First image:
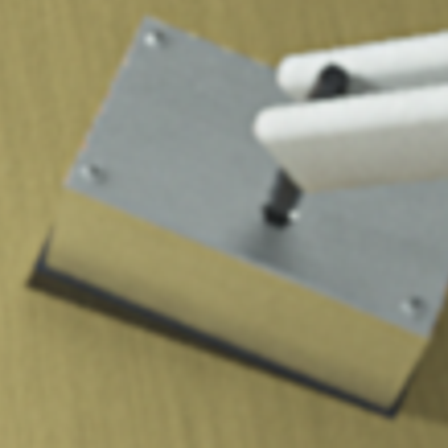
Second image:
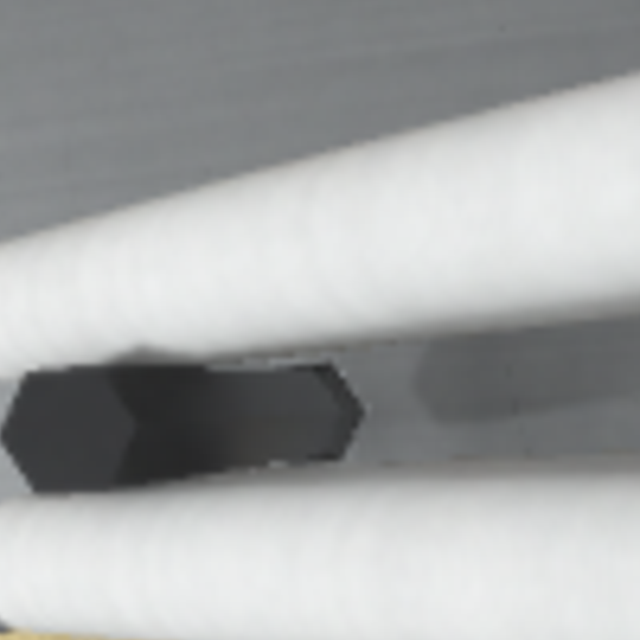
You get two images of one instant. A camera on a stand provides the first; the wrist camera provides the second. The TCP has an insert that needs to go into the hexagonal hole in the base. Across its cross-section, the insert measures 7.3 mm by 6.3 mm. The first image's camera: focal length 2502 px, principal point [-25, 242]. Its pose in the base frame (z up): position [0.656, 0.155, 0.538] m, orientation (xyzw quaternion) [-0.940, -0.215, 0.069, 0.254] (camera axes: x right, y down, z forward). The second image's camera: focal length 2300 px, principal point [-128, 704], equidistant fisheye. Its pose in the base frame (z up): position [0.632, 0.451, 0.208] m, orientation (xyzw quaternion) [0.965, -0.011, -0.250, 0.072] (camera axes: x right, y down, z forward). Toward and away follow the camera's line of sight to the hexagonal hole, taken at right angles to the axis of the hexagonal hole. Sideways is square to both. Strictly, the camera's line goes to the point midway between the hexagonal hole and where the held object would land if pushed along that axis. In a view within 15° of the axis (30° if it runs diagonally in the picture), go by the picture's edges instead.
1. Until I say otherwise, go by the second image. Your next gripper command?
It's lined up and straight, so push it straight in.
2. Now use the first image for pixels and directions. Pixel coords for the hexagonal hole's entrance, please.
[278, 213]
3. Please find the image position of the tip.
[282, 201]
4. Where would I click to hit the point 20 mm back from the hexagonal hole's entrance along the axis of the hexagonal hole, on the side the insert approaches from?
[295, 170]
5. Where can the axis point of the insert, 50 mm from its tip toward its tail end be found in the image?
[329, 85]
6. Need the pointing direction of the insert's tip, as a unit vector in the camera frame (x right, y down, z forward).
[-0.09, 0.47, 0.88]
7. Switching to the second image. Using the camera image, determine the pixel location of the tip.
[292, 415]
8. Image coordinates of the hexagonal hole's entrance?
[310, 414]
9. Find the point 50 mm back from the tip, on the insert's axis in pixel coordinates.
[93, 428]
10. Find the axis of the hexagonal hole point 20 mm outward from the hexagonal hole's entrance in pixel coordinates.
[250, 419]
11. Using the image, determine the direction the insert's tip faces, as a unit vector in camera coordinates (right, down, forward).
[0.38, -0.13, 0.92]
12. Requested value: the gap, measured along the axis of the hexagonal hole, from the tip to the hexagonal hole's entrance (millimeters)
5.6 mm
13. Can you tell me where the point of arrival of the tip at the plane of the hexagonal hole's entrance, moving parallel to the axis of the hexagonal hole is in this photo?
[308, 414]
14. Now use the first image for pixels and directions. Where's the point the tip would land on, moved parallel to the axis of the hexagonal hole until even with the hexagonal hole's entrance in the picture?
[277, 213]
